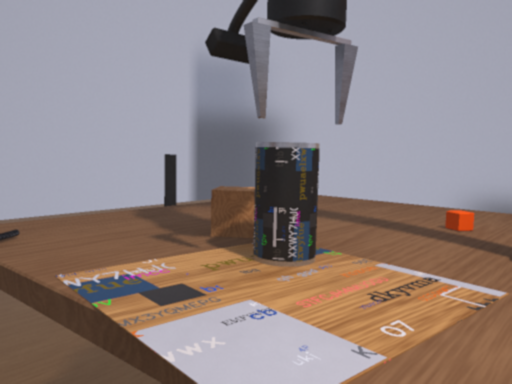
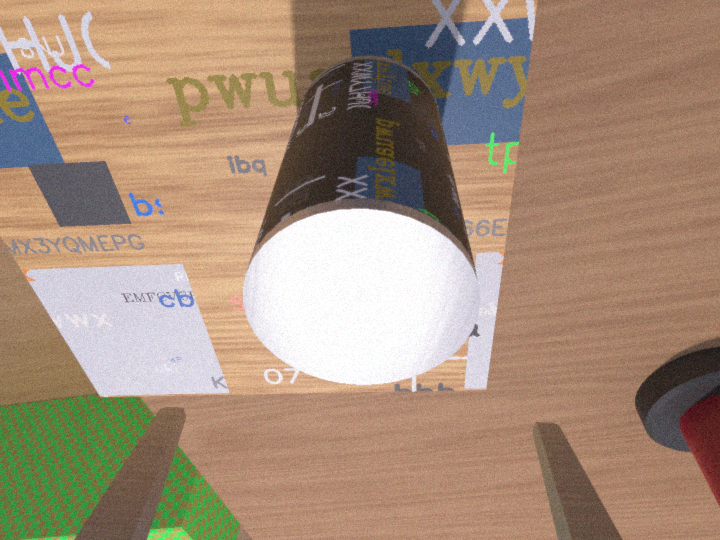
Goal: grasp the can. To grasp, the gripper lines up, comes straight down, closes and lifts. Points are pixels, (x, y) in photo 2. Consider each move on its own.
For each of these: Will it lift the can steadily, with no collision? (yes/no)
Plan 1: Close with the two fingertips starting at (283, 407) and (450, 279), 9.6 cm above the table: no
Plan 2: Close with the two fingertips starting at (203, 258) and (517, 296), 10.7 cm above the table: yes
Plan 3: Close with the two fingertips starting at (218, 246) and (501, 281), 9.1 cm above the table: yes
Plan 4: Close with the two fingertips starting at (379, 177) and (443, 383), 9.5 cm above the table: no
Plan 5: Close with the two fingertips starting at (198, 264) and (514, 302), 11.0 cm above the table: yes
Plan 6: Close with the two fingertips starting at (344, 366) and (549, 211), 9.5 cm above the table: no
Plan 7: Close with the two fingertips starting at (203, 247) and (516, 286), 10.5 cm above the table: yes
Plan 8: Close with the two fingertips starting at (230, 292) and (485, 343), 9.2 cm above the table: no
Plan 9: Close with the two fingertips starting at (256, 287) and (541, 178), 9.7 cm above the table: yes
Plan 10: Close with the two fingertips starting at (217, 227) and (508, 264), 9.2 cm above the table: yes
